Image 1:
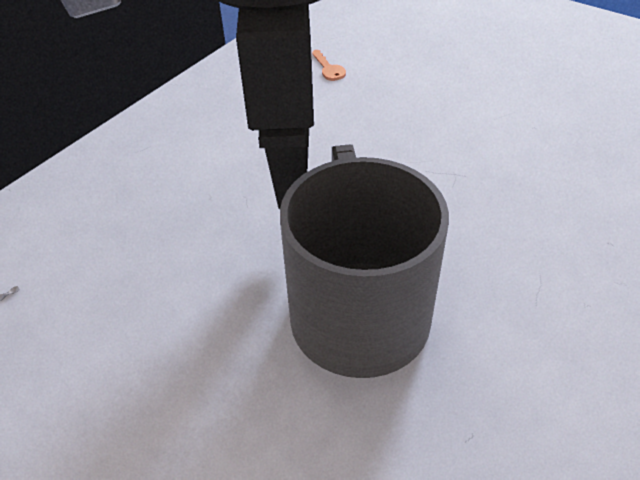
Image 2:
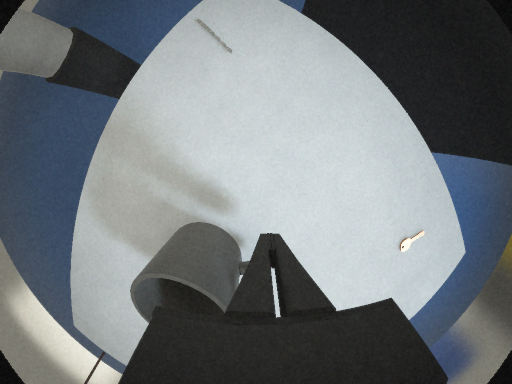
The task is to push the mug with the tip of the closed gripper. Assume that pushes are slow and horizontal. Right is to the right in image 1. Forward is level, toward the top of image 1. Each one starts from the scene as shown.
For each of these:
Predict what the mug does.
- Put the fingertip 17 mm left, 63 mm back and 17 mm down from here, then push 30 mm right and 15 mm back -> It slides, and turns counterclockwise by about 20° (seen from above).
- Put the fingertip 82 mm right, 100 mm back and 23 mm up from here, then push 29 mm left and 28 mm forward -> It slides along with almost no turn.
